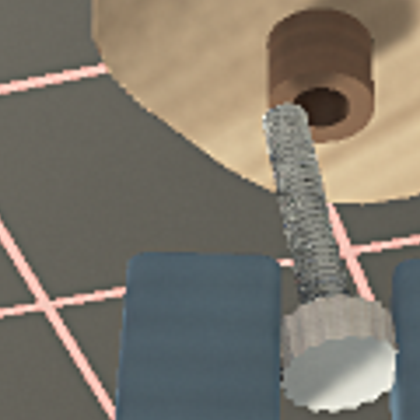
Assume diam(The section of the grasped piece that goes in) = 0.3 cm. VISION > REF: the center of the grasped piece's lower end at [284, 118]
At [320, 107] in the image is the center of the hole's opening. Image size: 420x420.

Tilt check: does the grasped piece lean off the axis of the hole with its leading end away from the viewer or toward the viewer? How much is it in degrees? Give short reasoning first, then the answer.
Leading end at [284, 118]
10 mm back along its center line: [311, 241]
If it were straight, that would be at [284, 243]
The difference has a component of 0.5 px toward the viewer
At about 10.3 px/mm, that's 0.5 / 10.3 = 0.0 mm
Its tail end leans asin(0.0 / 10) = 0° that way
Final answer: 0°
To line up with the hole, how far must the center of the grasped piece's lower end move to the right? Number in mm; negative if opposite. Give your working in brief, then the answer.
Leading end at [284, 118], hole at [320, 107]
Gap along the axis ≈ 2.5 mm
Pushed straight in, it lands at [283, 88]
Its miss has a component of 36.7 px to the left
Scale that way ≈ 15.28 px/mm
Offset = 36.7 / 15.28 = 2.4 mm
Final answer: +2.4
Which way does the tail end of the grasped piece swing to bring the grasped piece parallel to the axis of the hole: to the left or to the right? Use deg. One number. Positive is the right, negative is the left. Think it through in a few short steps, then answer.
Leading end at [284, 118]
10 mm back along its center line: [311, 241]
If it were straight, that would be at [284, 243]
The difference has a component of 27.6 px to the right
At about 16.54 px/mm, that's 27.6 / 16.54 = 1.7 mm
Its tail end leans asin(1.7 / 10) = 10° that way, so its leading end points to the left
Final answer: -10
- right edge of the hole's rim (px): [350, 107]
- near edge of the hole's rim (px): [320, 87]
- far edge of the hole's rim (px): [320, 127]
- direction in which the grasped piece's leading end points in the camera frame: [-0.15, -0.64, 0.75]
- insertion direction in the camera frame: [0.02, -0.66, 0.75]
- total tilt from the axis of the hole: 10°
